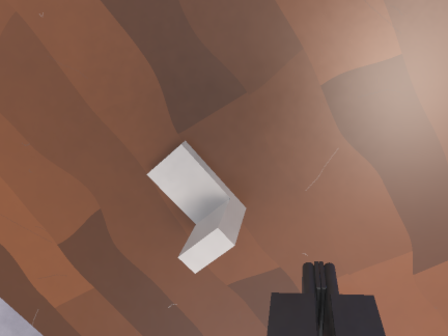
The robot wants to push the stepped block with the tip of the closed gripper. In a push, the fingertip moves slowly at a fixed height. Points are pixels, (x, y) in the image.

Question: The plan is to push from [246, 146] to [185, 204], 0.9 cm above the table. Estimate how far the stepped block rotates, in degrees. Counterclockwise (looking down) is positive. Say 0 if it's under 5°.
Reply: 52
